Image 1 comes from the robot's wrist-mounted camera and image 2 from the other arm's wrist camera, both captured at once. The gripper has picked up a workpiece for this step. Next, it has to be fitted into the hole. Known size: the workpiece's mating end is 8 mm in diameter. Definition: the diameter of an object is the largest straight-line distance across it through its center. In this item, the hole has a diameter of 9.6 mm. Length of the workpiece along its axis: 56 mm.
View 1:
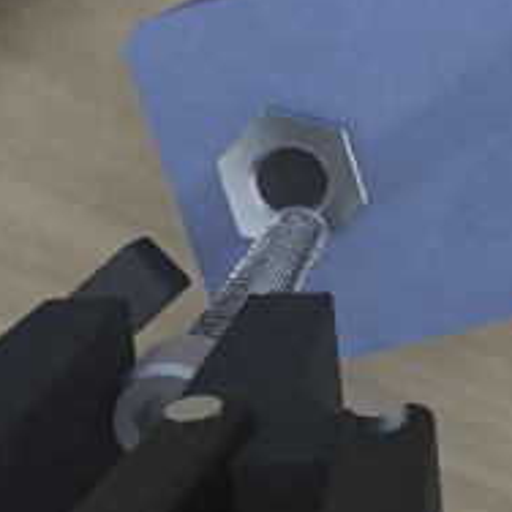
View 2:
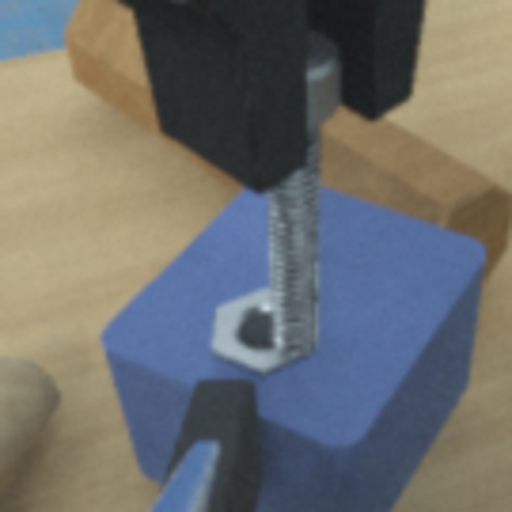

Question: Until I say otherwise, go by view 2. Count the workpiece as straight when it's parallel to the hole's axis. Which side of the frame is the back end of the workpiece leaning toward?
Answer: Right
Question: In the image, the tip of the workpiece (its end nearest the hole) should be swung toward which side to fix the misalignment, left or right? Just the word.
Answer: right
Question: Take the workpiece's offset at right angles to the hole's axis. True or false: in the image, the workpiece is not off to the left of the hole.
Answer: True
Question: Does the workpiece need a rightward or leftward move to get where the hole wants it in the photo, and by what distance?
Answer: Leftward, 5 mm
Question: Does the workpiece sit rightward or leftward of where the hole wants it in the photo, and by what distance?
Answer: Rightward, 5 mm
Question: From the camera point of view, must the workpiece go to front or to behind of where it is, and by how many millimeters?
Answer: To behind, 5 mm
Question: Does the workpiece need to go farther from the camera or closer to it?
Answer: Farther from the camera, by 5 mm.
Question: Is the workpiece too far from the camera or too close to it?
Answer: Too close to the camera, by 5 mm.
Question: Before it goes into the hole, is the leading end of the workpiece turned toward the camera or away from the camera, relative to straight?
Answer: away
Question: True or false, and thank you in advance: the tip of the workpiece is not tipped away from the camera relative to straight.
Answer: False
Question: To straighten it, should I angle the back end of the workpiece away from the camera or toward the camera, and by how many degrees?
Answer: Away from the camera, 2.3 degrees
